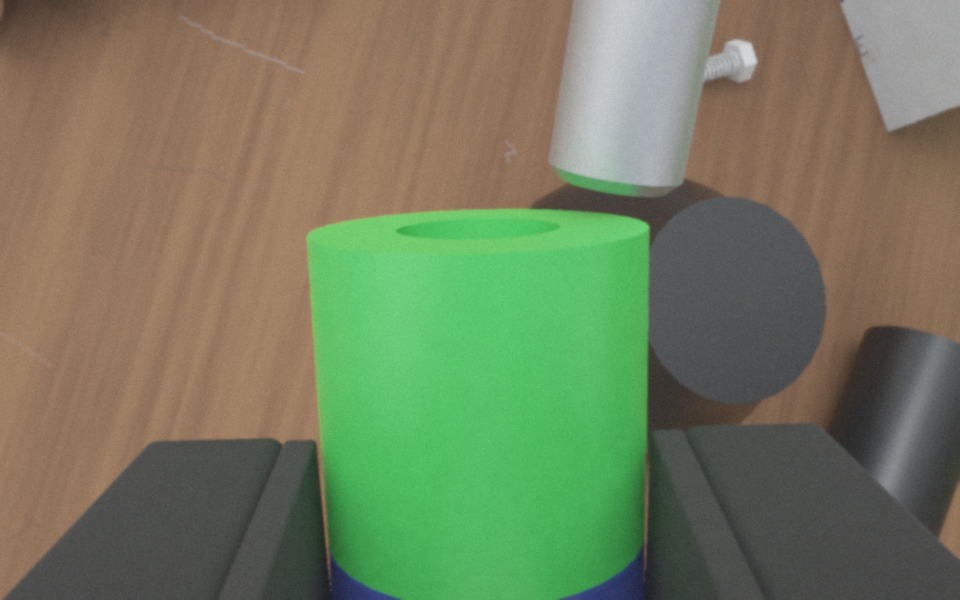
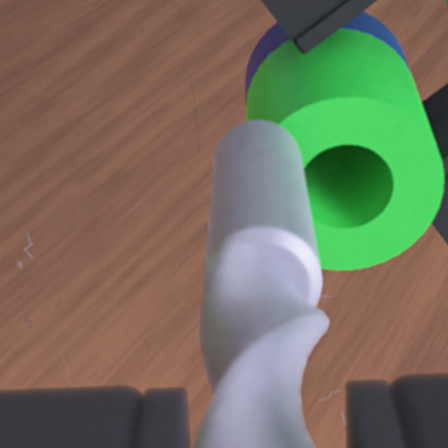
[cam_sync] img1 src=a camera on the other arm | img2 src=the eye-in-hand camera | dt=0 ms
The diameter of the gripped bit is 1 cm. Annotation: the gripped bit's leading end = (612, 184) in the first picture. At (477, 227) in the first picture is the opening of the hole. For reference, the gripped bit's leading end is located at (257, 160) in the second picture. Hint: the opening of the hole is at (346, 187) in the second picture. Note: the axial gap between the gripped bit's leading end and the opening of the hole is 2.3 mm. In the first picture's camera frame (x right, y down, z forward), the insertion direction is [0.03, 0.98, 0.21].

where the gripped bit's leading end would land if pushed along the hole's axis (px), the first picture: (612, 214)
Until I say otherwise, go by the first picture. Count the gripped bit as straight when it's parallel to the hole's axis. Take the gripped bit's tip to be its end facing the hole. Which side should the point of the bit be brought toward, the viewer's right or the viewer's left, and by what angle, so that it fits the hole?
The viewer's right, 10°
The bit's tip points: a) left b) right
a
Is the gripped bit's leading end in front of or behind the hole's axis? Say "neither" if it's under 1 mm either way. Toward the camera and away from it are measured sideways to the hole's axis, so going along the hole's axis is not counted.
behind
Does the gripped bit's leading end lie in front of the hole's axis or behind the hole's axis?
behind
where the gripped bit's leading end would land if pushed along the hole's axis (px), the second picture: (257, 151)
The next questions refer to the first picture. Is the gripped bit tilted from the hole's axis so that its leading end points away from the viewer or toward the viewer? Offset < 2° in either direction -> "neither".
away
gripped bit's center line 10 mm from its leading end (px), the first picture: (637, 46)
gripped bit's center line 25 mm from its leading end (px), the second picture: (260, 235)
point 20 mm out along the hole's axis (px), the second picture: (363, 280)
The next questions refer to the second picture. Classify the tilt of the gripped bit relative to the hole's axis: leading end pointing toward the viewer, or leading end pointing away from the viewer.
away
